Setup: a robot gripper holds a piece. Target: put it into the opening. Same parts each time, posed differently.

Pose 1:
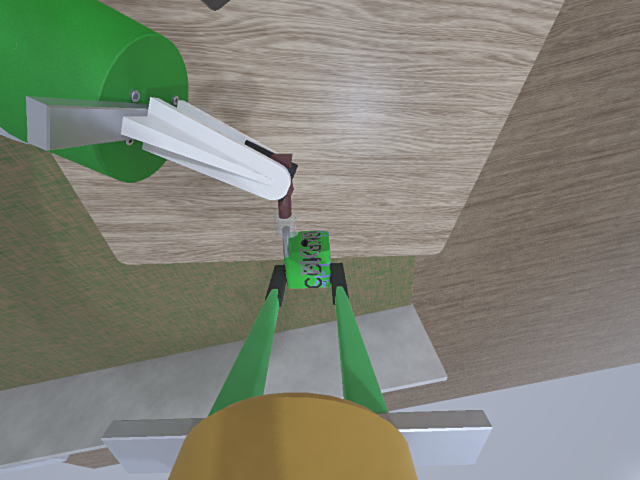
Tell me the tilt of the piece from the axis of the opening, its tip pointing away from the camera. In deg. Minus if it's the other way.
-1
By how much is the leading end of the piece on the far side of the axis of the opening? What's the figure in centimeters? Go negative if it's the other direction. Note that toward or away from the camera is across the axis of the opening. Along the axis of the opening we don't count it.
-1.67
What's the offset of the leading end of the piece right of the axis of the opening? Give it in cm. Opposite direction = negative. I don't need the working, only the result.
-1.24
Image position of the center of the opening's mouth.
(304, 242)
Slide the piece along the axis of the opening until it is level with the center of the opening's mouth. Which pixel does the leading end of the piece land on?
(287, 255)
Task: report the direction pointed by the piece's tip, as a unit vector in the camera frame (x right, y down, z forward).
[-0.01, 0.91, 0.42]

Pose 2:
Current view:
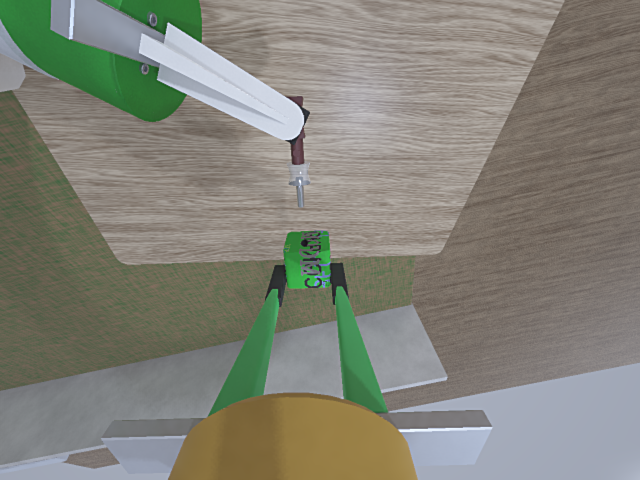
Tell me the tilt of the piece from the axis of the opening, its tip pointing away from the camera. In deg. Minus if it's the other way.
0
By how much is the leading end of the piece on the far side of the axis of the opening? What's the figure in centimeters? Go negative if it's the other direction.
-0.29
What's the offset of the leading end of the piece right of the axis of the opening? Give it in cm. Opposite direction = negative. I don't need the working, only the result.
-0.05
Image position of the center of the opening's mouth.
(304, 242)
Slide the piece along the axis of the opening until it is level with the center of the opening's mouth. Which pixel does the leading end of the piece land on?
(304, 244)
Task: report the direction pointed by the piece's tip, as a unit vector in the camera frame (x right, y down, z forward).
[0.03, 0.90, 0.44]

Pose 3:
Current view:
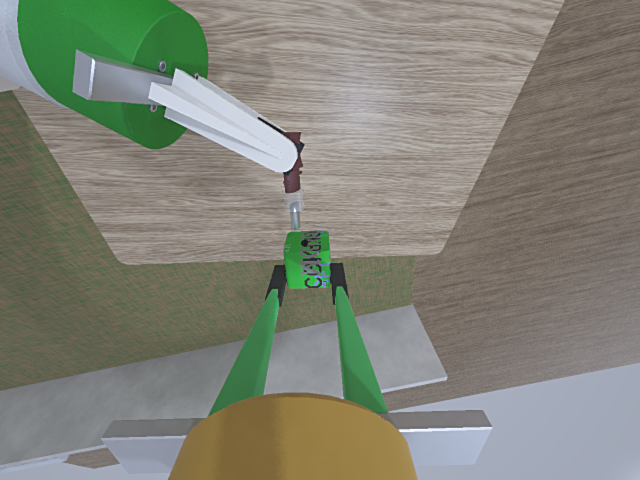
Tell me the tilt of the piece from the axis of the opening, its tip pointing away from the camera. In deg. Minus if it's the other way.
+1
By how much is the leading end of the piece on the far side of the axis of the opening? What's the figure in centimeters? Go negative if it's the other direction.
+0.15
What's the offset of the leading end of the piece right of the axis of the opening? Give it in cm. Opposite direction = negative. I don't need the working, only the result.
-0.51
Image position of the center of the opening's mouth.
(304, 242)
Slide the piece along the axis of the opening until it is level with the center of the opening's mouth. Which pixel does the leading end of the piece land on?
(297, 242)
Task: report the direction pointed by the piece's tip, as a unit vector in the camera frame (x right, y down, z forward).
[0.03, 0.89, 0.45]

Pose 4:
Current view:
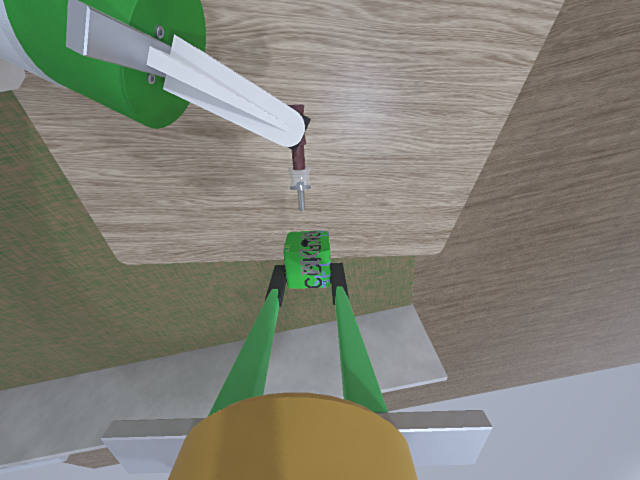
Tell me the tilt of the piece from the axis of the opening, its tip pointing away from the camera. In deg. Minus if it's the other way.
0
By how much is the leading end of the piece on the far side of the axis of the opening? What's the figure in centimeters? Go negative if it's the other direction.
0.00
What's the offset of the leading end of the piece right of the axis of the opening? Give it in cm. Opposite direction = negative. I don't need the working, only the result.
0.00
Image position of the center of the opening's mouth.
(304, 242)
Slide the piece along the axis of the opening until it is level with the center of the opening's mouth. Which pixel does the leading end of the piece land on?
(304, 242)
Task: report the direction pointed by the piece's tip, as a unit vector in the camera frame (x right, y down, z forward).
[0.04, 0.90, 0.44]

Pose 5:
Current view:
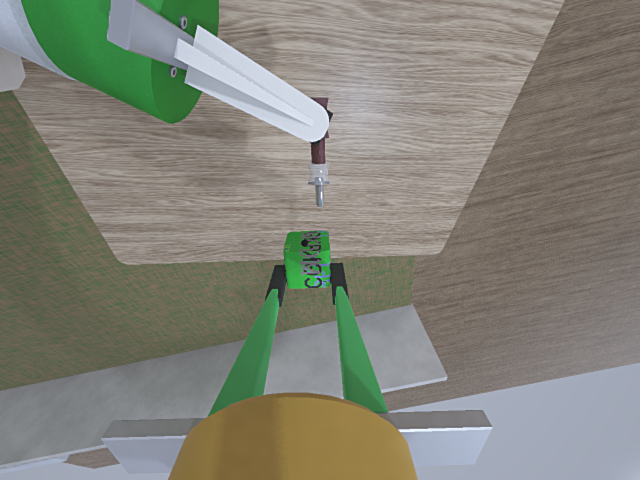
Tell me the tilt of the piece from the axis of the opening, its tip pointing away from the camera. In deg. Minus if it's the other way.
-3
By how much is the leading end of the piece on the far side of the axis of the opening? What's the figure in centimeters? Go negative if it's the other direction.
-0.17
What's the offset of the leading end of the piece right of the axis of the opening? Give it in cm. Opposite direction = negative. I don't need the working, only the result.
+1.20
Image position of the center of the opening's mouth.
(304, 242)
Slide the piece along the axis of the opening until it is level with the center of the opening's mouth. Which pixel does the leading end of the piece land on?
(321, 243)
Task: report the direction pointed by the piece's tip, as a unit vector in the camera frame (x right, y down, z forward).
[0.03, 0.92, 0.39]

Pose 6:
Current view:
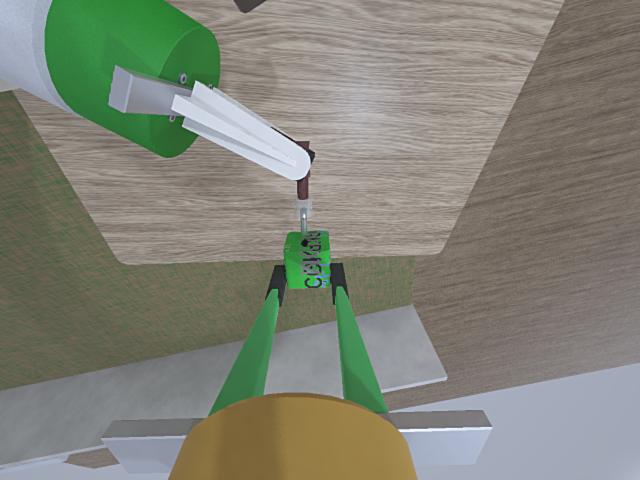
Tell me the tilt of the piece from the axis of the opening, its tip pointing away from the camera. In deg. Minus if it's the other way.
-1
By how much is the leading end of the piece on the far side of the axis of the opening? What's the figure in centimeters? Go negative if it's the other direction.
+0.33
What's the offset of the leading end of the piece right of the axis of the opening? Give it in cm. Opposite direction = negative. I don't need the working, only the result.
+0.02
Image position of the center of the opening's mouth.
(304, 242)
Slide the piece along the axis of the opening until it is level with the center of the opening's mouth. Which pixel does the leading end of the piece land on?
(304, 240)
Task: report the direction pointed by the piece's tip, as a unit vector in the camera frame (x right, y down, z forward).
[0.00, 0.90, 0.43]

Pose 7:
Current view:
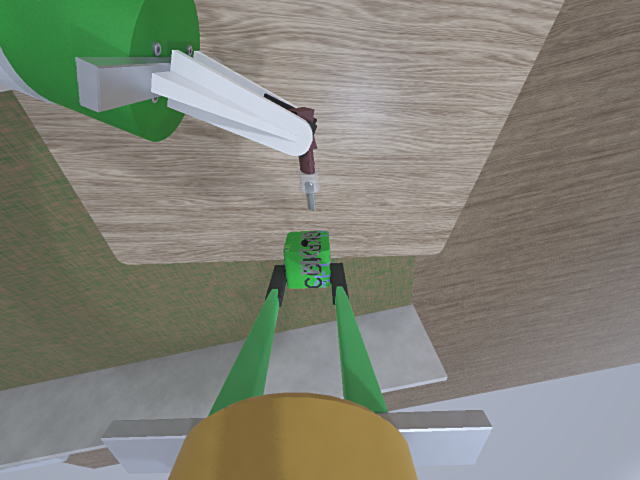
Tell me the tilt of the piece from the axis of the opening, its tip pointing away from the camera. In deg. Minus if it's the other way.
+10
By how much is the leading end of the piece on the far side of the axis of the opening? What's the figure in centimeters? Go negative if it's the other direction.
+0.51
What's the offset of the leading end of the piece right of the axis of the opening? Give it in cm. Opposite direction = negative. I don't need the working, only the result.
+0.65
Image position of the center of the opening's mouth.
(304, 242)
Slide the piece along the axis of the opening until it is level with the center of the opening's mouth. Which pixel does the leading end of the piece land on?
(313, 239)
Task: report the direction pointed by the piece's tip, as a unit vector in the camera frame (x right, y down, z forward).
[0.08, 0.80, 0.60]

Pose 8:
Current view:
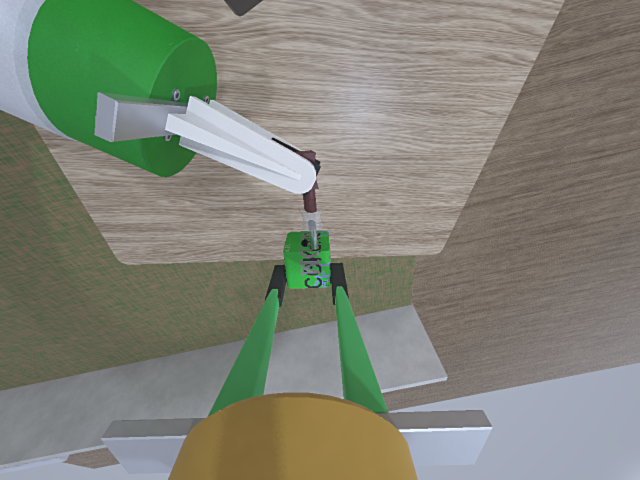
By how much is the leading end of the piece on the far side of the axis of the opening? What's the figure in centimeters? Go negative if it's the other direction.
-0.87
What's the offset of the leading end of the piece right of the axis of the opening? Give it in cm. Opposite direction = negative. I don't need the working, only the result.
+0.66
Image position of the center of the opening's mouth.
(304, 242)
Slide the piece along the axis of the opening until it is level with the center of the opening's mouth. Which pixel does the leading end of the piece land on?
(314, 247)
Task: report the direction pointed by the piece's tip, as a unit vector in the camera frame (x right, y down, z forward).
[0.08, 0.89, 0.44]
